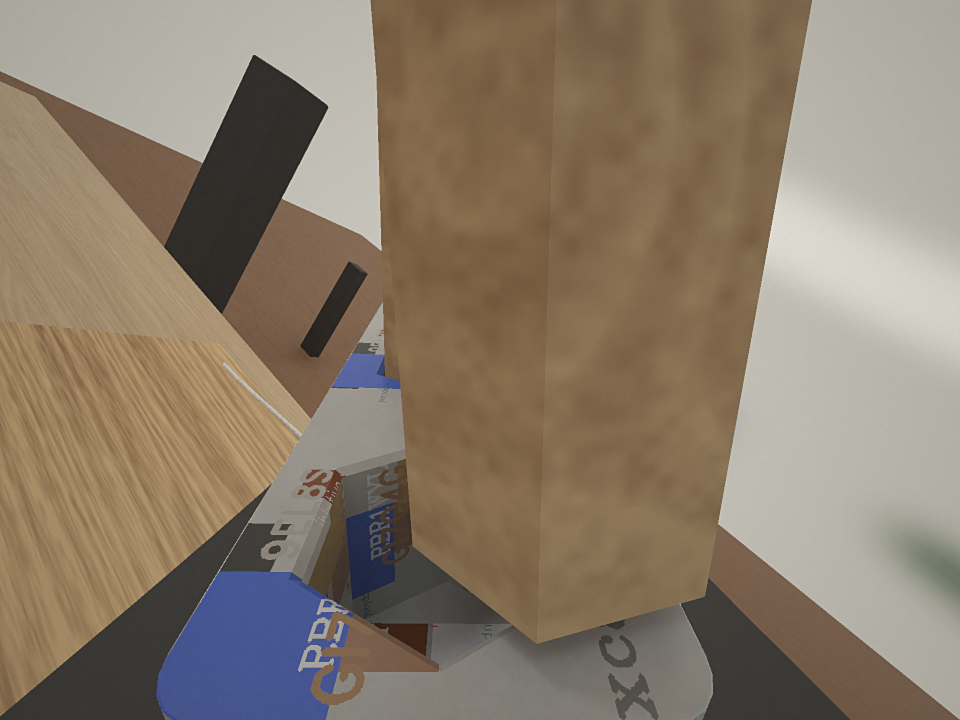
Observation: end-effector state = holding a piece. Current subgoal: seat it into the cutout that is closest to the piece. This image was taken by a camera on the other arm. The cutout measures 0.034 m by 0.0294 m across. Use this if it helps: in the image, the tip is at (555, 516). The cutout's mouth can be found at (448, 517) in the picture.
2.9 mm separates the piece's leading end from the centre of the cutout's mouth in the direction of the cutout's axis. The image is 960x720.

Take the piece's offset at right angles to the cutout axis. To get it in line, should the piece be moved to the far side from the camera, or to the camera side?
To the far side from the camera, 1.0 mm.
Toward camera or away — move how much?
1.0 mm away from the camera.
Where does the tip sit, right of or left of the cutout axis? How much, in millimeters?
right, 12.6 mm
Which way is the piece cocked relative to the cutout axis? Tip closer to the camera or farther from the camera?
closer
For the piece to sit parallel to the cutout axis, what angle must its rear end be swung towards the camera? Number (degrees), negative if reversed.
4.1
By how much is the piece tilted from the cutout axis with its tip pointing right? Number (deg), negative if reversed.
4.6
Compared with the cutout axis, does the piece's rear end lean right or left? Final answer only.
left
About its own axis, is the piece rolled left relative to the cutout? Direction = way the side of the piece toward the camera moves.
yes
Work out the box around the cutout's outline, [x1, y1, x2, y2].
[307, 443, 580, 646]
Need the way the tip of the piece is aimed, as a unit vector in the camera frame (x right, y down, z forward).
[0.01, 0.95, 0.32]
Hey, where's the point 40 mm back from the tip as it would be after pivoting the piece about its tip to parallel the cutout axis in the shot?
(616, 124)
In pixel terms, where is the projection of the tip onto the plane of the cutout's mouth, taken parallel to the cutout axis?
(552, 536)
